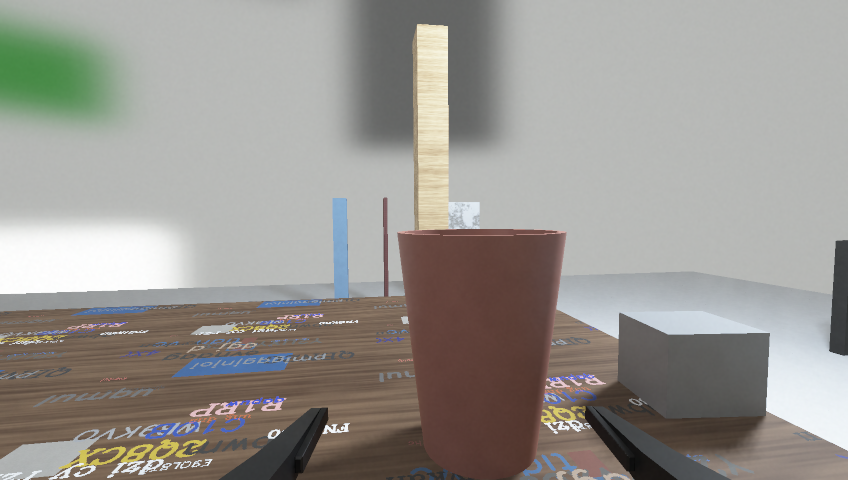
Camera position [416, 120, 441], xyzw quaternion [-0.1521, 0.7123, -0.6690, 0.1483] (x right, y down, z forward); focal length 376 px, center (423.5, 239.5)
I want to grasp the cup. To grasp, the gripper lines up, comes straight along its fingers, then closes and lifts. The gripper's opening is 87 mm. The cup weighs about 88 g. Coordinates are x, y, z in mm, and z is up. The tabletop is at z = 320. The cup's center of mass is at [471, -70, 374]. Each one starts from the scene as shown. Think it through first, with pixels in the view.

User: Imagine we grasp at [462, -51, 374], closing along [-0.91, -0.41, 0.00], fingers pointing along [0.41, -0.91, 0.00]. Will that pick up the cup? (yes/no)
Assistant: Open fingertips: [394, 357] and [577, 356]
Their height above the table: 54 mm
Way in: clear.
The fingers overlap it by 15 mm from their tips.
They meet a corner or a slope.
That's too steep for friction to hold.
Answer: no

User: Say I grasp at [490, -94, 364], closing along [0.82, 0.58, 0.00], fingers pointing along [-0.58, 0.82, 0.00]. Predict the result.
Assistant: Open fingertips: [389, 346] and [526, 336]
Their height above the table: 44 mm
Way in: clear.
The fingers overlap it by 4 mm from their tips.
They only catch its edge, so the first finger pushes it aside.
Answer: A finger catches its edge, and pushes it aside.

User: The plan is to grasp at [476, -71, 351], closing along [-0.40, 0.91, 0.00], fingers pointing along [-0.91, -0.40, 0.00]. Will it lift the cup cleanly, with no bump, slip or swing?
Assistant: Open fingertips: [482, 427] and [463, 353]
Their height above the table: 31 mm
Way in: clear.
The fingers overlap it by 30 mm from their tips.
Width at the pads: 65 mm
Once gripped, the pads press on it about 10° from head-on.
Weight: about 88 g
Center of mass: [479, 342]
The pads can hold that.
Answer: Yes.

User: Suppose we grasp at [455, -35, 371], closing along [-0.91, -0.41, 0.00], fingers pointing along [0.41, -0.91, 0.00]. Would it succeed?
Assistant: Open fingertips: [392, 380] and [594, 379]
Their height above the table: 51 mm
Way in: clear.
Between the pads: nothing. They close 2 mm short of it.
Answer: No.

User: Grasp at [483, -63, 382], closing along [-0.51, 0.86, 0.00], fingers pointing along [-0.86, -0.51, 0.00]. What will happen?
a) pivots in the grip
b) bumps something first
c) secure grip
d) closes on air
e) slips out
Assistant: Open fingertips: [440, 307] and [473, 358]
Their height above the table: 62 mm
Way in: clear.
The fingers overlap it by 23 mm from their tips.
Width at the pads: 67 mm
Once gripped, the pads press on it about 20° from head-on.
Weight: about 88 g
Center of mass: [479, 342]
The pads can hold that.
Answer: c
